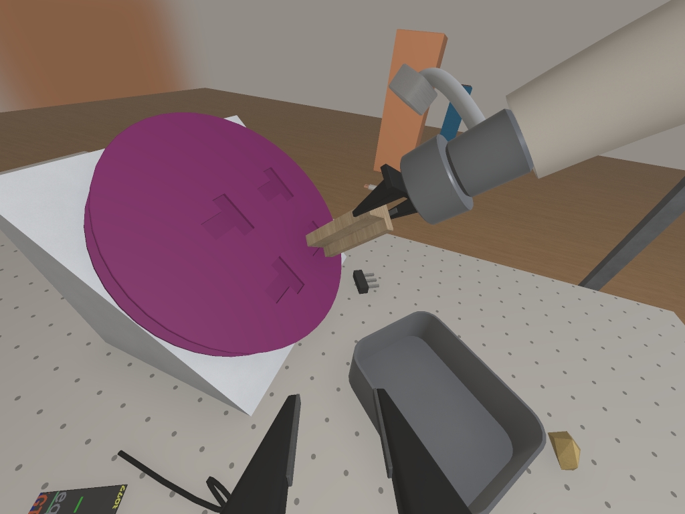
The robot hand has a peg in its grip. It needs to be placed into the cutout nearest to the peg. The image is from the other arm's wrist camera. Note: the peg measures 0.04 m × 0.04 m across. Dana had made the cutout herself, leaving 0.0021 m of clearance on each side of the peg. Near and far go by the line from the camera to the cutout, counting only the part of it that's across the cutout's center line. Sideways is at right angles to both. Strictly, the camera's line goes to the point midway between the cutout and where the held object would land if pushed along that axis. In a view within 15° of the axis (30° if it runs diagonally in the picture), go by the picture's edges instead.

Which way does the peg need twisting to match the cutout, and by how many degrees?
Counterclockwise, 38.4°
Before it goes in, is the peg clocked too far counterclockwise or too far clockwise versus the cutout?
clockwise
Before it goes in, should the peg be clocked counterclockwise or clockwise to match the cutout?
counterclockwise
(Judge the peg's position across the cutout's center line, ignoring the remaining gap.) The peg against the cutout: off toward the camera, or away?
toward the camera
